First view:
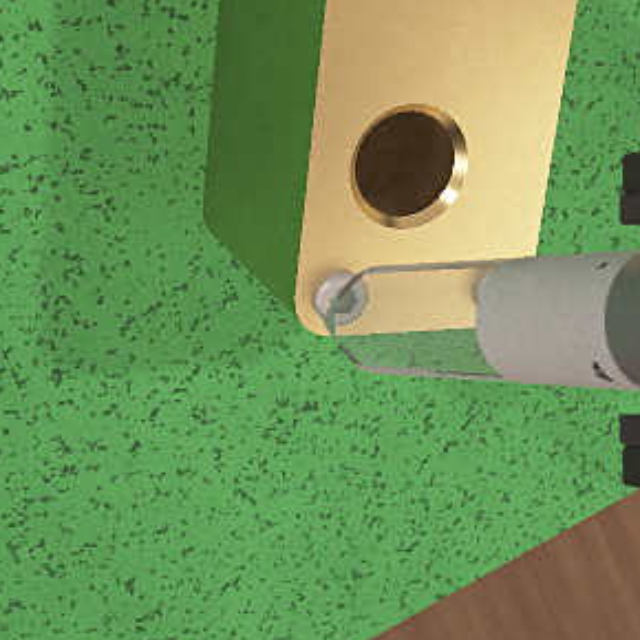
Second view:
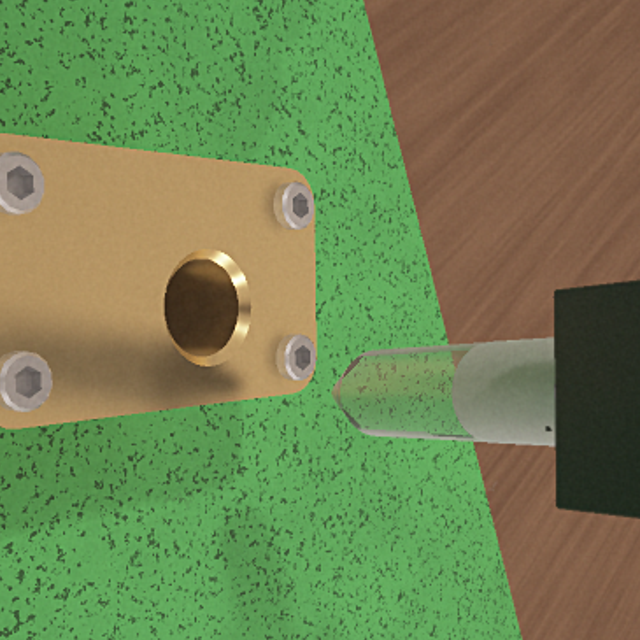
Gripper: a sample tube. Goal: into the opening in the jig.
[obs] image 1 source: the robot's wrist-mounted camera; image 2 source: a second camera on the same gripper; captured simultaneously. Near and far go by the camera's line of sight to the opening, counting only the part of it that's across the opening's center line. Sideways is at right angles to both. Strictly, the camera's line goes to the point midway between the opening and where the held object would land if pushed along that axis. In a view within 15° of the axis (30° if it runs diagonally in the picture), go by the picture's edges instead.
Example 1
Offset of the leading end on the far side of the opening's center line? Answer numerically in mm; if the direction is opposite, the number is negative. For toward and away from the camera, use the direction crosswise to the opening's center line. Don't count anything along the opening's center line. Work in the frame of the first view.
-1.3
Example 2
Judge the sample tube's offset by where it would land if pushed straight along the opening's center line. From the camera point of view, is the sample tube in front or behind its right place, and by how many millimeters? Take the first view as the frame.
In front, 1.3 mm
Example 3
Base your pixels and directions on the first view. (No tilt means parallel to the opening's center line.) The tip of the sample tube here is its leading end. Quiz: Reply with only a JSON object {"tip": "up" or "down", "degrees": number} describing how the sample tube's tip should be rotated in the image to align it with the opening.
{"tip": "up", "degrees": 20}
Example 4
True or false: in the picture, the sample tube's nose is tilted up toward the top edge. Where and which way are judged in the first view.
False
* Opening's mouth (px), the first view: x=410, y=167
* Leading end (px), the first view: x=334, y=319
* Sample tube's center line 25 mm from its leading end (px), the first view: x=455, y=319
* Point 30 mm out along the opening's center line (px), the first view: x=534, y=248
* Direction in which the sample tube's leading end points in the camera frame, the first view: [-0.62, 0.00, 0.79]
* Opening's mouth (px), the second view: x=209, y=307
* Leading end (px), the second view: x=340, y=393
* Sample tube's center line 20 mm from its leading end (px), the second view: x=415, y=392
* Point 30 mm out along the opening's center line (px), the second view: x=385, y=313
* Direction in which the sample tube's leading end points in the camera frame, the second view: [-0.62, 0.00, 0.79]
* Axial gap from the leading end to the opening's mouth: 10.1 mm
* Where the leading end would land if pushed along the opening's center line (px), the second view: x=288, y=389
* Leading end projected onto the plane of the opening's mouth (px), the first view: x=301, y=289
